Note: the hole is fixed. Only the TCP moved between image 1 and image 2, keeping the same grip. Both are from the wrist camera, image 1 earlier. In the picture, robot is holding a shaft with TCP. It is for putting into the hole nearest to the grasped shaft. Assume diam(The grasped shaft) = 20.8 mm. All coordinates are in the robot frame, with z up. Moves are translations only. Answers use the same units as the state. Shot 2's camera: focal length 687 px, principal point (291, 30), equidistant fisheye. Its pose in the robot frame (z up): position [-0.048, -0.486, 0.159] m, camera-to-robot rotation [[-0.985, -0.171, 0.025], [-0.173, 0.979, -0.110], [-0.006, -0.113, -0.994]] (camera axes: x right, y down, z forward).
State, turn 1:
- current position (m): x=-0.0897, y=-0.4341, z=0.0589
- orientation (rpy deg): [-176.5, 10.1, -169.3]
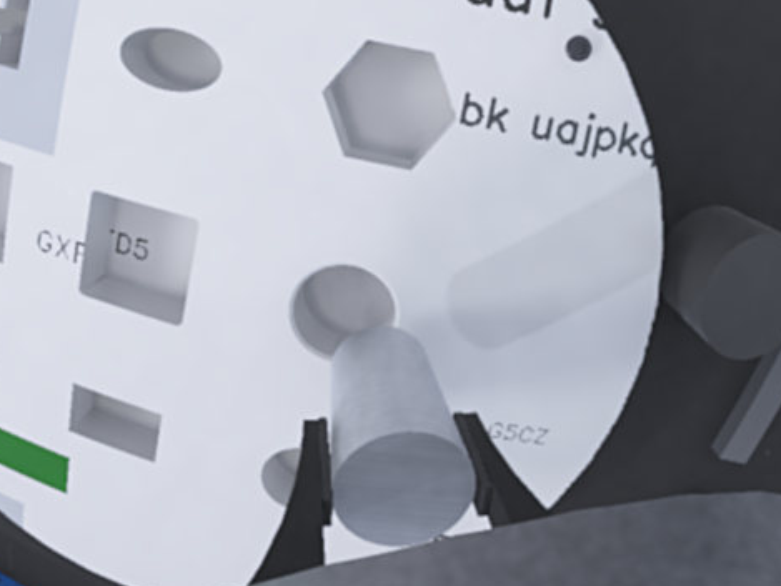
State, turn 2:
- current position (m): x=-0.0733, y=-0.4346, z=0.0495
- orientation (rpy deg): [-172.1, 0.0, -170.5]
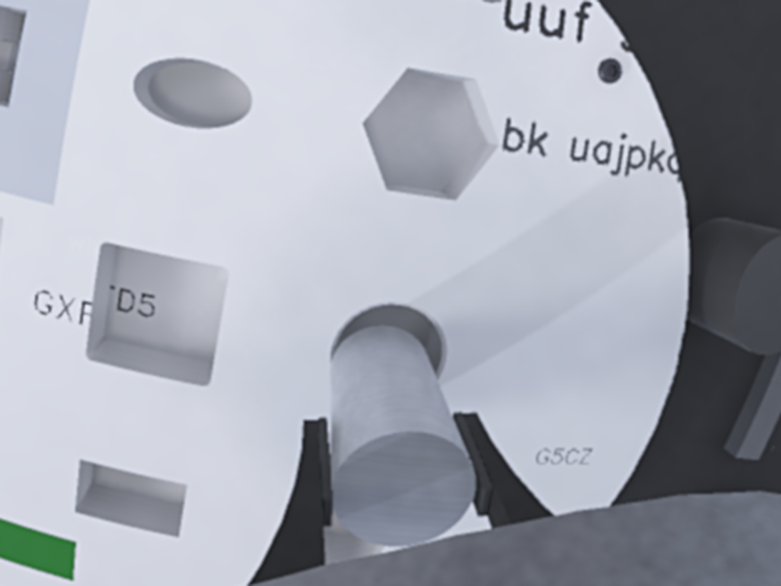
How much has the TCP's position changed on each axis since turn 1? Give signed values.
x=0.0164, y=-0.0005, z=-0.0094

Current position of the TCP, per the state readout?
x=-0.0733, y=-0.4346, z=0.0495

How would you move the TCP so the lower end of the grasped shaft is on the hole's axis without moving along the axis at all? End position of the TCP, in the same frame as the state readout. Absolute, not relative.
x=-0.0747, y=-0.4381, z=0.0495
